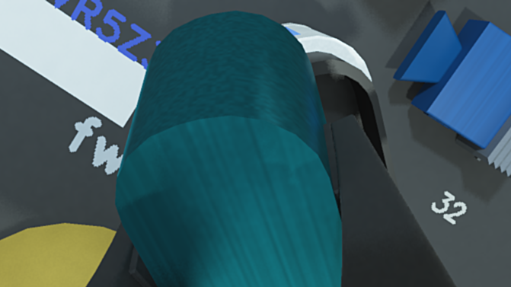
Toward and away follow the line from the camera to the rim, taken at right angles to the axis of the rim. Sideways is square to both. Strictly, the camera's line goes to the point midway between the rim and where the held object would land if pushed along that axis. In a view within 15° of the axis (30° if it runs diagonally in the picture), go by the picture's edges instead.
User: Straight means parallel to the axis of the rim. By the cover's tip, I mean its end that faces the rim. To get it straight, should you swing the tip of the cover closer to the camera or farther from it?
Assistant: farther
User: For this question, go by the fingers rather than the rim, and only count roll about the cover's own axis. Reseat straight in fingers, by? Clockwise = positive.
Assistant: -11°
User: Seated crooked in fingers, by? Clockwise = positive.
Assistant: +11°
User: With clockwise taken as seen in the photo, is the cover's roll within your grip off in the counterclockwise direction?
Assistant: No
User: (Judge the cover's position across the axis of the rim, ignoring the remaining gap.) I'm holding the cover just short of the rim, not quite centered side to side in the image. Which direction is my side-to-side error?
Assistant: Leftward.
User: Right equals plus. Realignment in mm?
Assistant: 14.3 mm
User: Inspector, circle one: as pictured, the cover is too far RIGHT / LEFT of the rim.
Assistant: Left
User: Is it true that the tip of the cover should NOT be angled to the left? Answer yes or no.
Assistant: no
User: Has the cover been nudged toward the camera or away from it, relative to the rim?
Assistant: Toward it
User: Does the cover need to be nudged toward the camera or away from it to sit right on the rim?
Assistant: Away from it
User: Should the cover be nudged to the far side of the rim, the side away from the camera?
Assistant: Yes
